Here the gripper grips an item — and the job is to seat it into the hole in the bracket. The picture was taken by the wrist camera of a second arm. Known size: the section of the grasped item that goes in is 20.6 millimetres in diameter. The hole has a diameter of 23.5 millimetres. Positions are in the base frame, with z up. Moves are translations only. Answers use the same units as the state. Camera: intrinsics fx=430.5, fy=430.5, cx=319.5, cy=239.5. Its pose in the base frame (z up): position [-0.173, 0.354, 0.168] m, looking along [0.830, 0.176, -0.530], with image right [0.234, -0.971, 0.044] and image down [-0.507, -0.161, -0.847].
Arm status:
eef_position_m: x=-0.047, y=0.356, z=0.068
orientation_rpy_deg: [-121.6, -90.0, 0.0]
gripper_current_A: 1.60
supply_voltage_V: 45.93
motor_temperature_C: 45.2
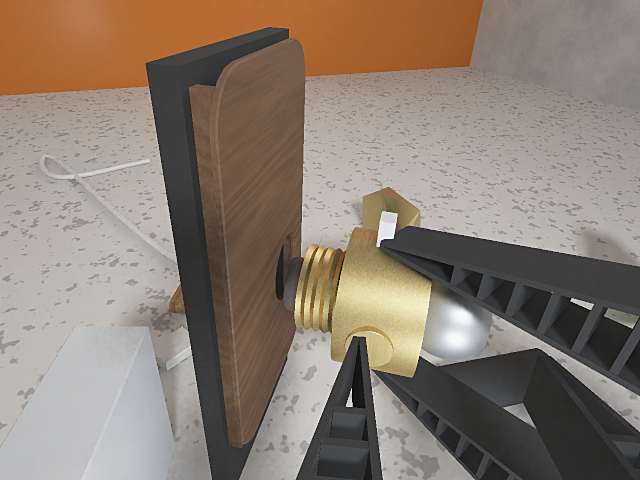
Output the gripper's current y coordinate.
0.356
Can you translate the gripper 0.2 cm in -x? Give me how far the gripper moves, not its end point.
x=-0.002, y=0.000, z=0.000
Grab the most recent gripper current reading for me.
1.60 A
